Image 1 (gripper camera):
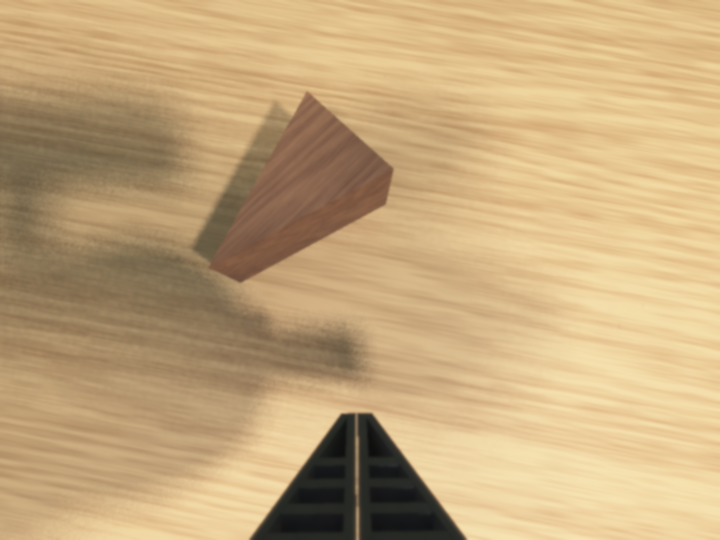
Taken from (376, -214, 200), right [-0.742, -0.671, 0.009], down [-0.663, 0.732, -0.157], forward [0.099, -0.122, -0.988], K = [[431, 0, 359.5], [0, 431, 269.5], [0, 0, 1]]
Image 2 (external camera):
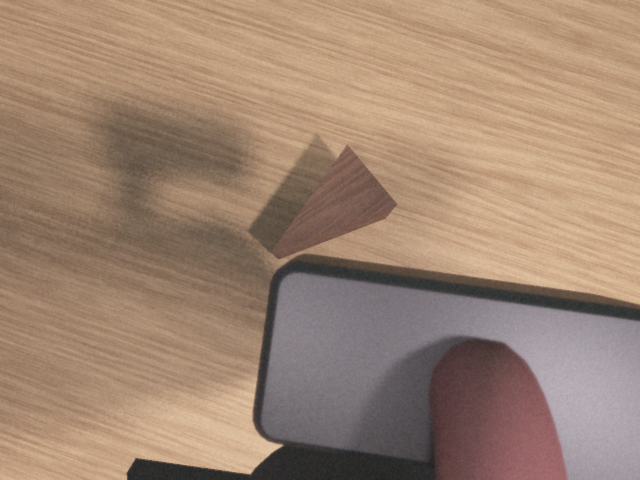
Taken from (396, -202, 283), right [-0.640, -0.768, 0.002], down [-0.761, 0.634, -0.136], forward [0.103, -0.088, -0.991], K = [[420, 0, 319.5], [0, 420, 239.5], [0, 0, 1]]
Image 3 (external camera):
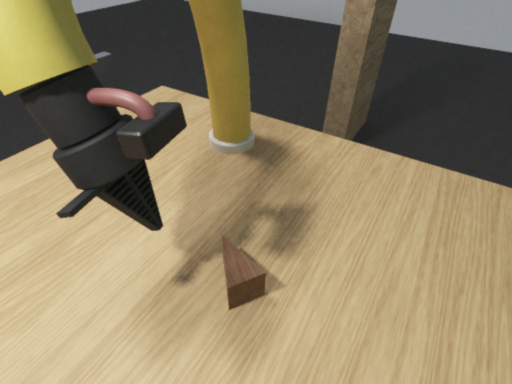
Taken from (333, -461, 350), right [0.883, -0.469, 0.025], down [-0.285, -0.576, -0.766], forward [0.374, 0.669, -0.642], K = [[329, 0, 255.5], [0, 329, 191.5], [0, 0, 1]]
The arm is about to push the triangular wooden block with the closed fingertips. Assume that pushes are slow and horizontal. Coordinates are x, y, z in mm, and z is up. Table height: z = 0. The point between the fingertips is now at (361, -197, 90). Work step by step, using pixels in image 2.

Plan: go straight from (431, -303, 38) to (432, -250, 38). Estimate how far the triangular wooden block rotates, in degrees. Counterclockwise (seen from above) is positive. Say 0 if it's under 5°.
Center of mass: (337, 207)
Path: (410, 145) to (343, 197)
The line of the push goes through the center of mass.
That leaves almost no lever to turn it.
Answer: 0
